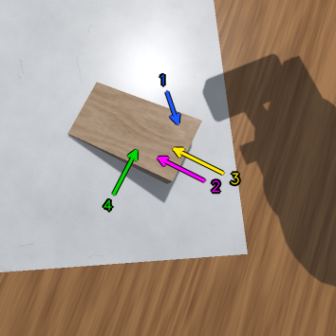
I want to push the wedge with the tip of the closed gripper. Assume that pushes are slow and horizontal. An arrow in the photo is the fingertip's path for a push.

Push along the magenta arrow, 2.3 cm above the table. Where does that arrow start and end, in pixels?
From [203, 180] to [159, 158]

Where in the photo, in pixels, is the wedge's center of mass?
[144, 136]

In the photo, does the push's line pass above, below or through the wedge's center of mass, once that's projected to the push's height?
Below it

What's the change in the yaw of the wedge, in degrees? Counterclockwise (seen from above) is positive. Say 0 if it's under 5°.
-15
